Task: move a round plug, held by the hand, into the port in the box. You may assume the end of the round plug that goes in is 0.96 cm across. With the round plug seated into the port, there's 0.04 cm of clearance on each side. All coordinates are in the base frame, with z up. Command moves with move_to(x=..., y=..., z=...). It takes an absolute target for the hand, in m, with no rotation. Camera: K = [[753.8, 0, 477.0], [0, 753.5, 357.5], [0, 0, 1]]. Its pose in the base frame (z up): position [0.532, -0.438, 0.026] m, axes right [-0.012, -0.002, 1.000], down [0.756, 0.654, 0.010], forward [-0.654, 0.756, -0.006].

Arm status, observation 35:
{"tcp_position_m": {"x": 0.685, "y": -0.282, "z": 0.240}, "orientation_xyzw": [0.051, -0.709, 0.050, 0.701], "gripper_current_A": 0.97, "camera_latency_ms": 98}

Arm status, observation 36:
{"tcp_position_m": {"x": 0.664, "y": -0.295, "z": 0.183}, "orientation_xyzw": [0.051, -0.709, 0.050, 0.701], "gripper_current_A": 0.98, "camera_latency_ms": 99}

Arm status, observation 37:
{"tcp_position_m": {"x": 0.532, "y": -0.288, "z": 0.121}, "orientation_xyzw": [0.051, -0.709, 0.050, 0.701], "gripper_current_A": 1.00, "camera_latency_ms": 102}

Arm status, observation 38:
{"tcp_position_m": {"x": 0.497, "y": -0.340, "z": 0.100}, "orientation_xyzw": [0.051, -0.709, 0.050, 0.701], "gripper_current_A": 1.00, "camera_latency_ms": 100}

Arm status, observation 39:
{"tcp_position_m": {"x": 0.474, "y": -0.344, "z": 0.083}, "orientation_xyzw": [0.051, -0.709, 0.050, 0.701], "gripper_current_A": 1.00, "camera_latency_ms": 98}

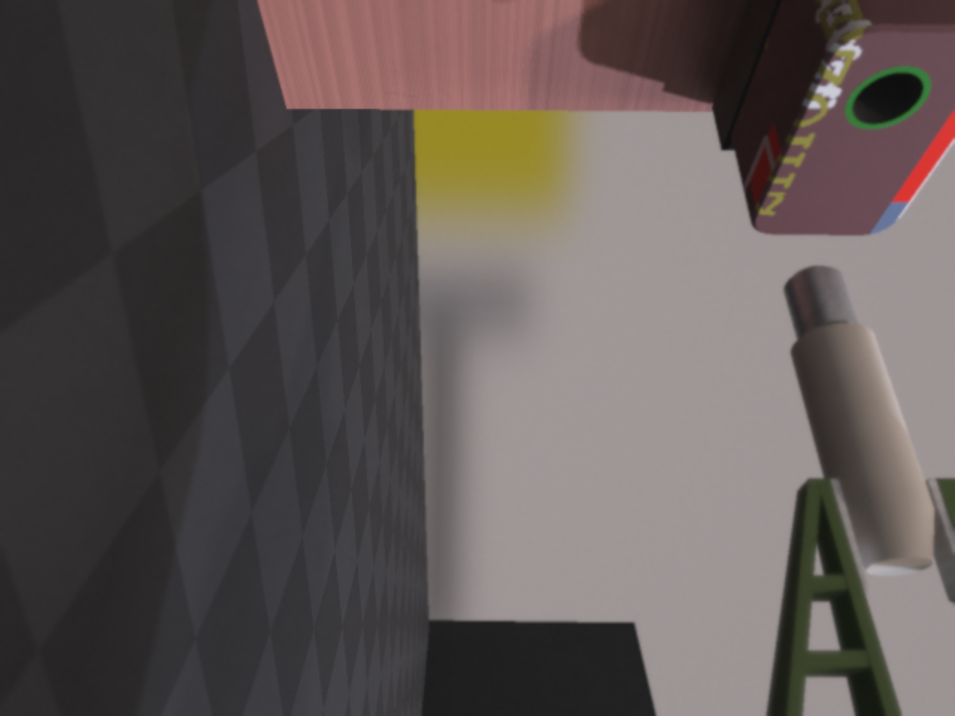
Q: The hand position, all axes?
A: {"x": 0.474, "y": -0.344, "z": 0.083}
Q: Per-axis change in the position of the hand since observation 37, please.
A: {"x": -0.058, "y": -0.056, "z": -0.038}
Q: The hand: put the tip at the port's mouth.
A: move_to(x=0.458, y=-0.369, z=0.091)
